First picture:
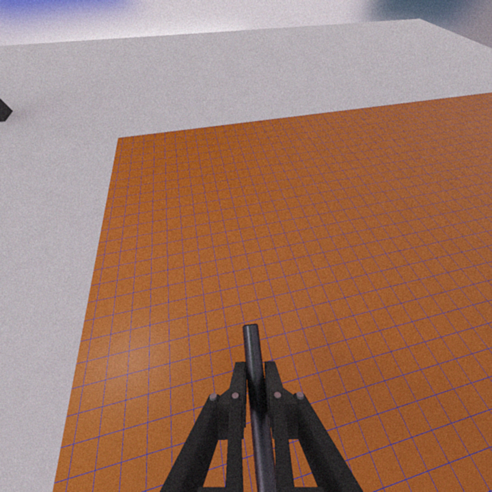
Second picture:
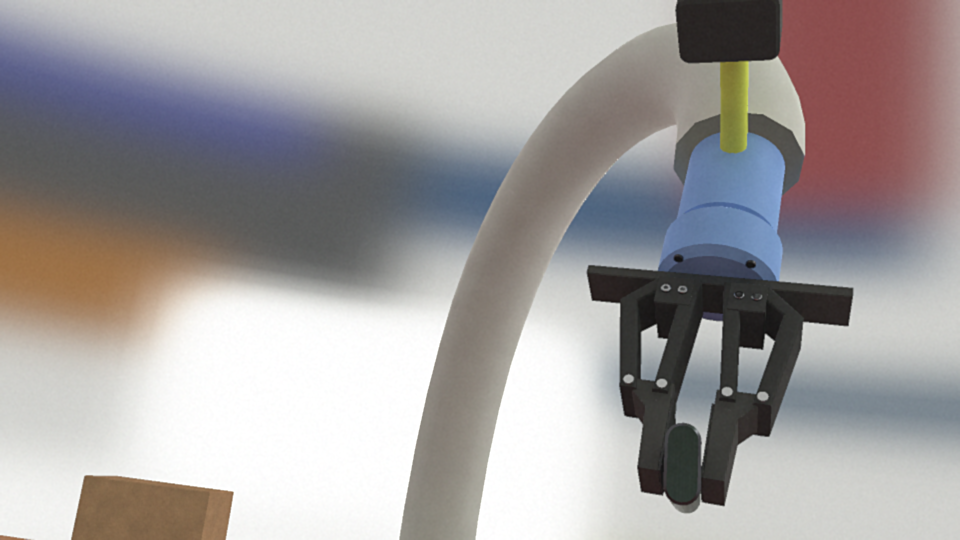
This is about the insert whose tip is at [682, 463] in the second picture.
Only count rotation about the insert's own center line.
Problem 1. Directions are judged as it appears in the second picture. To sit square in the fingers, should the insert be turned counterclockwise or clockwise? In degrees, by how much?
5 degrees clockwise
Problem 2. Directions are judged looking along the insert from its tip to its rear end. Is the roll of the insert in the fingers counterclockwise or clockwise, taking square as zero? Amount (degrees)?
5 degrees counterclockwise
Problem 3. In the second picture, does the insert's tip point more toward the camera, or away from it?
Toward
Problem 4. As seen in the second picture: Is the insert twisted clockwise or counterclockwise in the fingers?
Counterclockwise
